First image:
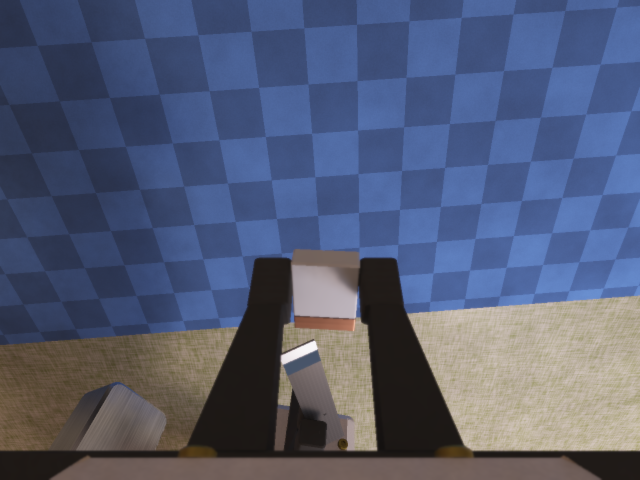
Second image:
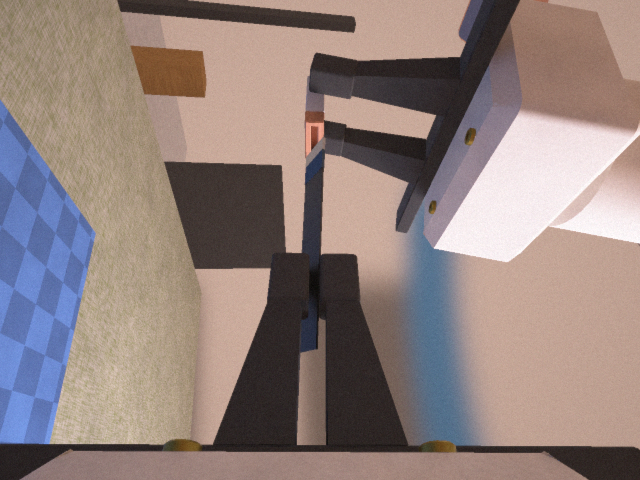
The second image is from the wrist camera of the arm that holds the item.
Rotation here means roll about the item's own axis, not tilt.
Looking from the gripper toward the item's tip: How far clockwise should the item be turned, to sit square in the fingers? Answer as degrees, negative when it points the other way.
-25

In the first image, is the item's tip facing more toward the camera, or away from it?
Toward
